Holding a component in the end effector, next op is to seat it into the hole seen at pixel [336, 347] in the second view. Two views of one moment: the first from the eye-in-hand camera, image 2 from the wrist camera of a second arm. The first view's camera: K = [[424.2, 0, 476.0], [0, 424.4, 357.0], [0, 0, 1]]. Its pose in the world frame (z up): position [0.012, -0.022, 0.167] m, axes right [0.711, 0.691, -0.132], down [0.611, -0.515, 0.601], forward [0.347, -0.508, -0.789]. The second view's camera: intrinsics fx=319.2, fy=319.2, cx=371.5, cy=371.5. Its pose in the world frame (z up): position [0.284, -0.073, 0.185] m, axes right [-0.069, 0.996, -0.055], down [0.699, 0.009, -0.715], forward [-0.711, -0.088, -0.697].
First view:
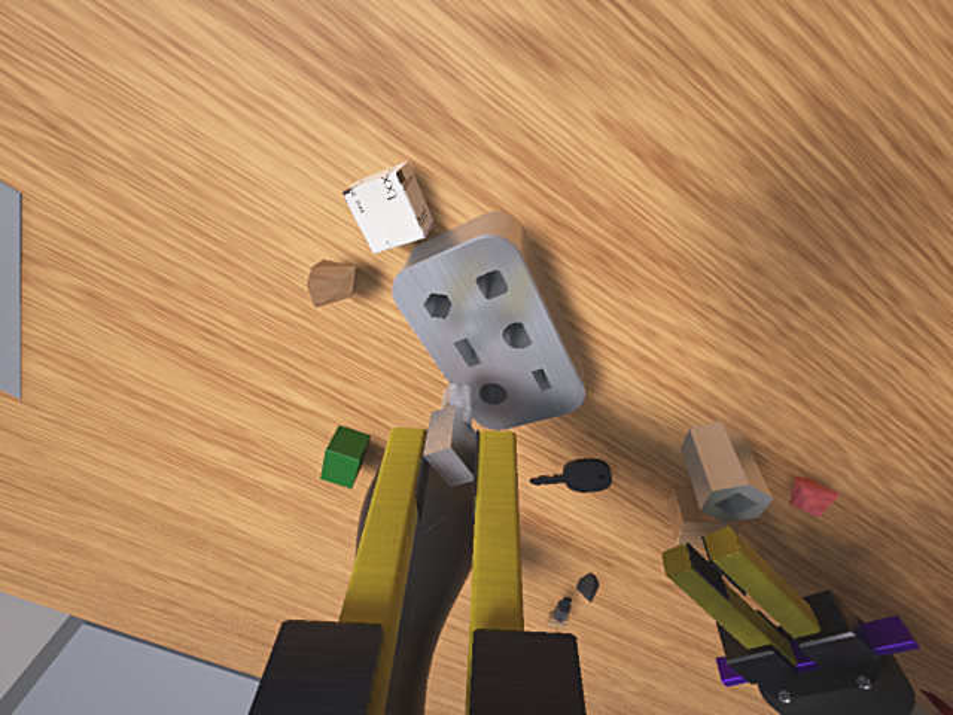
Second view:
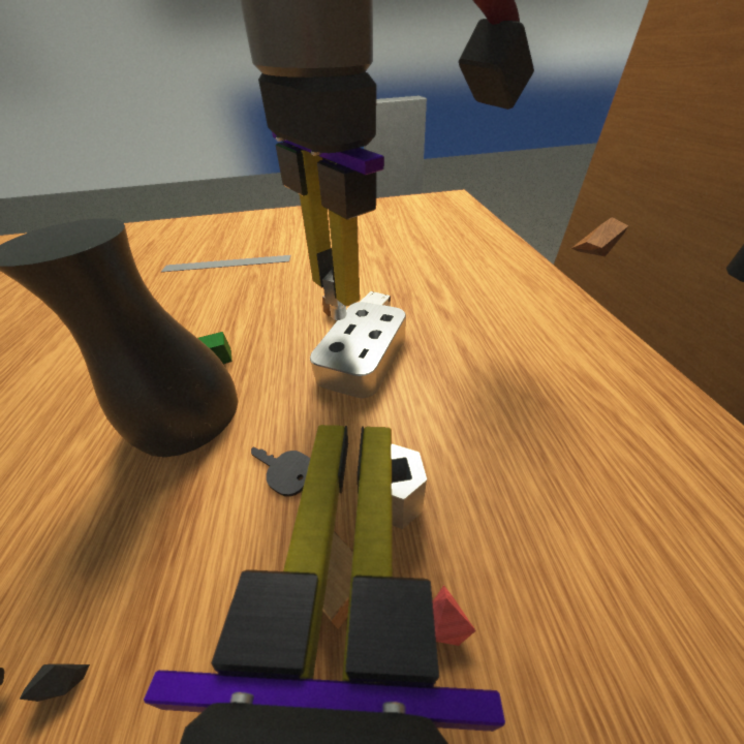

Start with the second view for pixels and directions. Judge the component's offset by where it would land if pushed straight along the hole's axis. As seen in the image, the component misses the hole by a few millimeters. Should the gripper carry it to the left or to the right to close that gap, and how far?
To the left, 6 mm
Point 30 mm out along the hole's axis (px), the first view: (485, 445)
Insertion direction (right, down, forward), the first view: [0.13, -0.60, 0.79]
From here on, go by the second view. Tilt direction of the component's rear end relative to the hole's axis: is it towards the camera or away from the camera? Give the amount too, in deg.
4° towards
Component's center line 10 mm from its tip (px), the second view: (337, 305)
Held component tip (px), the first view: (458, 394)
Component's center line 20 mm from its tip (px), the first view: (454, 431)
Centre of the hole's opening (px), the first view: (493, 394)
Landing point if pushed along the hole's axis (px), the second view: (341, 332)
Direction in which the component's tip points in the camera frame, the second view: [0.00, 0.67, 0.74]
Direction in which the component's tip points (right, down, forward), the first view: [0.04, -0.60, 0.80]
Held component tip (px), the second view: (338, 315)
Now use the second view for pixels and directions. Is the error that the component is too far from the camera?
Yes
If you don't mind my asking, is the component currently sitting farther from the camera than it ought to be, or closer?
farther
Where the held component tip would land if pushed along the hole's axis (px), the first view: (465, 368)
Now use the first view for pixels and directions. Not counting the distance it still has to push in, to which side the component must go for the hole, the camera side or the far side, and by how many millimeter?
To the far side, 12 mm.
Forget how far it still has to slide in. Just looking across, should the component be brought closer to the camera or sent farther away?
farther away
